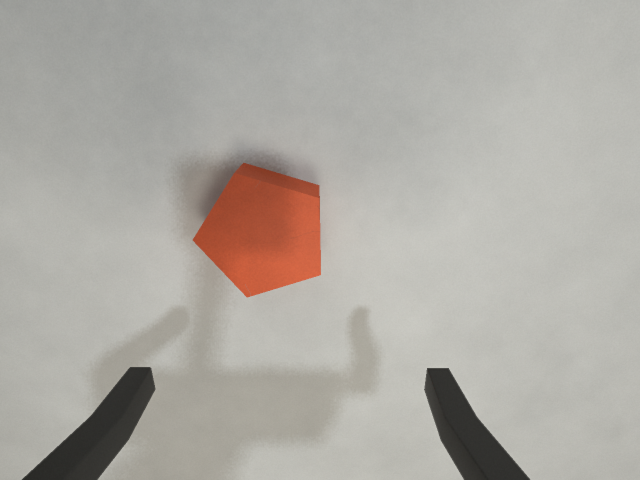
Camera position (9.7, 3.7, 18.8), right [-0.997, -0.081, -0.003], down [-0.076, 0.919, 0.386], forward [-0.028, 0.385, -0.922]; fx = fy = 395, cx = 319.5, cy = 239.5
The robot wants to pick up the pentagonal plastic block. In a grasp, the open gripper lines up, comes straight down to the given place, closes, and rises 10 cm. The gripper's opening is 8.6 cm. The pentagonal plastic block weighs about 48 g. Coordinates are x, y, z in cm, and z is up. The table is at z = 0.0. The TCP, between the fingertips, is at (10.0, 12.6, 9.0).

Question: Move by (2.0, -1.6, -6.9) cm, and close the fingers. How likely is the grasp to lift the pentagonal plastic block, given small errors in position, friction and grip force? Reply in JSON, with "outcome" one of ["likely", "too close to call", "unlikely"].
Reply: {"outcome": "too close to call"}
